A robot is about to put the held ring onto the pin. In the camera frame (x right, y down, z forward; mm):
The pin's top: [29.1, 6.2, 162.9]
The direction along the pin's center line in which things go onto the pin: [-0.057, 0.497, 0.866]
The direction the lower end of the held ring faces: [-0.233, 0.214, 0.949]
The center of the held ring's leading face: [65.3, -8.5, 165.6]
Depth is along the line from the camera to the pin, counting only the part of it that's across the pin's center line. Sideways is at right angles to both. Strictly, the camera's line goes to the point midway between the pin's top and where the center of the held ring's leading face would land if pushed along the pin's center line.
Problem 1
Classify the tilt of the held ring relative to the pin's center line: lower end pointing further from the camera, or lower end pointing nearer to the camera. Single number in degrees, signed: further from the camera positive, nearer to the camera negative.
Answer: +8.3
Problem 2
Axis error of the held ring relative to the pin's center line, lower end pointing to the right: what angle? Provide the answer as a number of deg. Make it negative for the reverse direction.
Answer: -18.0
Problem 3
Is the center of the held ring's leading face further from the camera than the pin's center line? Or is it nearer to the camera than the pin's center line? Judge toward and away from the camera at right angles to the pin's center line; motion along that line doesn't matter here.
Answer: further
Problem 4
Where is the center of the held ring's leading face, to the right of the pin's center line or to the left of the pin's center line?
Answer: right
